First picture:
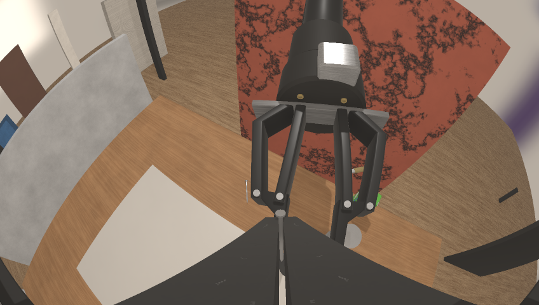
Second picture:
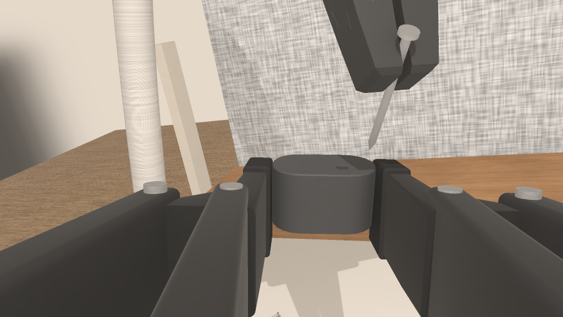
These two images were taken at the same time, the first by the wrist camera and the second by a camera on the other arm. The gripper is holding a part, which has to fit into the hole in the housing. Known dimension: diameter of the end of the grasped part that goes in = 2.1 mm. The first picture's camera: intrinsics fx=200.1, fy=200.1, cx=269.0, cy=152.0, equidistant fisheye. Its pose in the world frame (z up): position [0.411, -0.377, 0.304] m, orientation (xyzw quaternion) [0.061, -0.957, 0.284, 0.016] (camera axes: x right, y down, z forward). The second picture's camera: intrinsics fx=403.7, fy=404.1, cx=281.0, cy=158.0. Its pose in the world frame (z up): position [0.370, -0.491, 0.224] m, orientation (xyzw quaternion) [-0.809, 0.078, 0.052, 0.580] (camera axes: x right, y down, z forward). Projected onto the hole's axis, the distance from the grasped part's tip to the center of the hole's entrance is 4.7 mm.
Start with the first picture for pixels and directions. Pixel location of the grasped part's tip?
(281, 261)
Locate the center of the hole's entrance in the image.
(296, 259)
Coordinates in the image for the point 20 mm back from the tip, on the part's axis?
(281, 239)
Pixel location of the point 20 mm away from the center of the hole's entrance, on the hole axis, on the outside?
(296, 257)
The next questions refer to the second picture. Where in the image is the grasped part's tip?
(369, 149)
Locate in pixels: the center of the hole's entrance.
(342, 167)
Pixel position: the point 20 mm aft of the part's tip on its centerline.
(387, 96)
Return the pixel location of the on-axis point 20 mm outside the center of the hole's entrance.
(346, 97)
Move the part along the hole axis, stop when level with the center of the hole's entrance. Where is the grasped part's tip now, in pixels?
(368, 164)
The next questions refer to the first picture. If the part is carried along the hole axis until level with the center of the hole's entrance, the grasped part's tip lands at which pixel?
(282, 261)
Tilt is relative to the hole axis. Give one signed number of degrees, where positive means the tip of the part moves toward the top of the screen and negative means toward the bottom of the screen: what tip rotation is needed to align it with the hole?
32
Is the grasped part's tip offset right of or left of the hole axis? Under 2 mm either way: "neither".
Left
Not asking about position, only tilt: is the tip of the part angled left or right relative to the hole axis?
Left
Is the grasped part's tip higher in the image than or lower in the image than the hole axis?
Lower
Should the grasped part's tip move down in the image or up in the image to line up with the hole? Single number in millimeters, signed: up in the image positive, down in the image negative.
1.1
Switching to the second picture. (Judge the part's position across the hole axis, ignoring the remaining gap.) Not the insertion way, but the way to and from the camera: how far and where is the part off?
4.1 mm too far from the camera
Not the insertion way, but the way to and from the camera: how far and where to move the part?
4.1 mm closer to the camera
